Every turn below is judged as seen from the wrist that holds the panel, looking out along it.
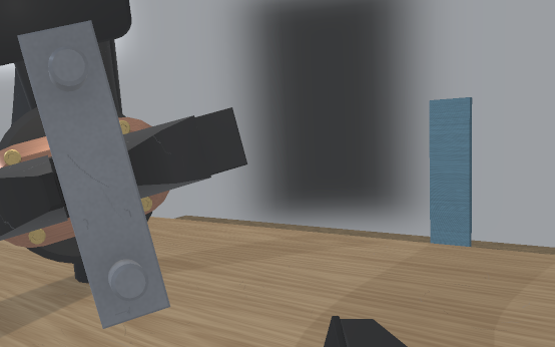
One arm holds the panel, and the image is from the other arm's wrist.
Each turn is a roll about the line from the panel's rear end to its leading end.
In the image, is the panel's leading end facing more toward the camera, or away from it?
toward
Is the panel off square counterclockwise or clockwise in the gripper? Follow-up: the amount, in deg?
counterclockwise, 1°
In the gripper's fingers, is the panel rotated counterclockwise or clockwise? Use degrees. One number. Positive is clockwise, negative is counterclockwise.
-1
